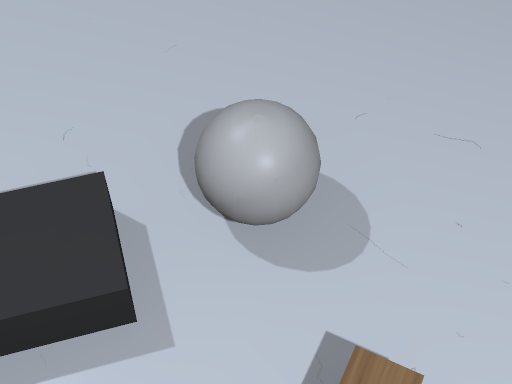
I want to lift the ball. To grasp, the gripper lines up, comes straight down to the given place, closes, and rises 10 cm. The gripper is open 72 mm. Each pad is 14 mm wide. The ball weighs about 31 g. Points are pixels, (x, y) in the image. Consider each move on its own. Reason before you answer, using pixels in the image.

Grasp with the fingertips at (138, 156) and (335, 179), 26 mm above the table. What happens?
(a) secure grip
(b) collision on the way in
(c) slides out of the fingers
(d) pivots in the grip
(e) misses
Way in: clear.
The fingers overlap it by 21 mm from their tips.
Width at the pads: 45 mm
Once gripped, the pads press on it about 10° from head-on.
Weight: about 31 g
Center of mass: (257, 162), 6 mm horizontally from the middle of where it's gripped
The pads can hold that.
Answer: a

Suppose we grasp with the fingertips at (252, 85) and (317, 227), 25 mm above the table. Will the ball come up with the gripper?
Way in: clear.
The fingers overlap it by 21 mm from their tips.
Width at the pads: 44 mm
Once gripped, the pads press on it about 15° from head-on.
Weight: about 31 g
Center of mass: (257, 162), 10 mm horizontally from the middle of where it's gripped
The pads can hold that.
Answer: Yes

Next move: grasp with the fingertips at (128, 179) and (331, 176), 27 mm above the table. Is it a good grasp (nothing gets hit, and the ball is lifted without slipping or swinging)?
Way in: clear.
The fingers overlap it by 19 mm from their tips.
Width at the pads: 44 mm
Once gripped, the pads press on it about 15° from head-on.
Weight: about 31 g
Center of mass: (257, 162), 10 mm horizontally from the middle of where it's gripped
The pads can hold that.
Answer: Yes
